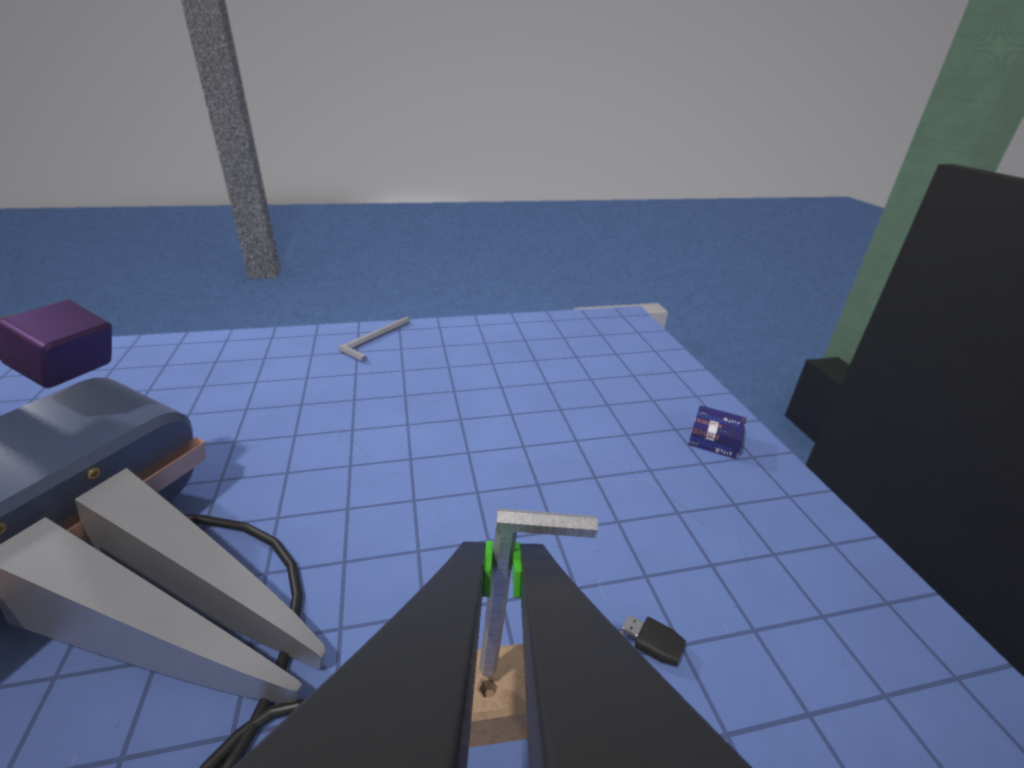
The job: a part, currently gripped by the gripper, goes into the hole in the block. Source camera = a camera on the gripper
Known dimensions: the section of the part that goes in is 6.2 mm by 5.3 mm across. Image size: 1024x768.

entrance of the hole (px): (488, 687)
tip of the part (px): (487, 669)
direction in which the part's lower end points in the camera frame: [-0.10, 0.86, 0.50]
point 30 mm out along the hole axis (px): (489, 635)
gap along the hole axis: 6 mm
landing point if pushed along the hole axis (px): (487, 678)
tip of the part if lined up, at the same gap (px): (488, 678)

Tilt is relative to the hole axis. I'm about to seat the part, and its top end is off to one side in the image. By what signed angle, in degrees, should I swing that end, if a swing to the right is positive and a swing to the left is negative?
-4°

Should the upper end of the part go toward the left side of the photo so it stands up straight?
Yes

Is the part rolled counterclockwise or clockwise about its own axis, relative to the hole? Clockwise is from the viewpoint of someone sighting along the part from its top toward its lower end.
clockwise

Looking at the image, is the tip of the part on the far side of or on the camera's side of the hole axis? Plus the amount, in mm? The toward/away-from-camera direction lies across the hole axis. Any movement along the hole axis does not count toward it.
3 mm to the far side

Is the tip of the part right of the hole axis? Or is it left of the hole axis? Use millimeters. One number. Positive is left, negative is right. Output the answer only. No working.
0

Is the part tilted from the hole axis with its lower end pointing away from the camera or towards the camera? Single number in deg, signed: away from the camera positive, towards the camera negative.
-2

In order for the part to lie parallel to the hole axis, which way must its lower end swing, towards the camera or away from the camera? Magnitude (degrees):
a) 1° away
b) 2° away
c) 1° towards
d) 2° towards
b
